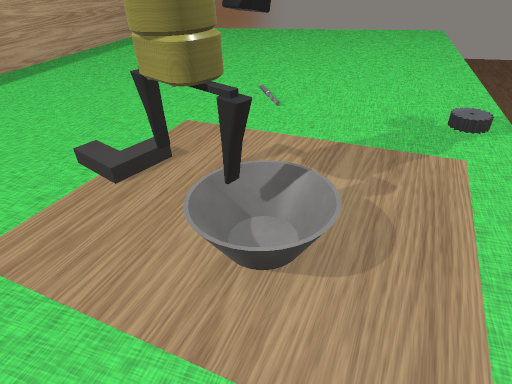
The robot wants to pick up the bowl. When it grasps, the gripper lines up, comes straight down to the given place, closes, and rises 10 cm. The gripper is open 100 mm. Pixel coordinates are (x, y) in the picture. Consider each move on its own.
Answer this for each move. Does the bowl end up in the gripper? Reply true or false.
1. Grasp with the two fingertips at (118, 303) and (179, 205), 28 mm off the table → false
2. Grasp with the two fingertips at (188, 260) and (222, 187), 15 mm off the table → false
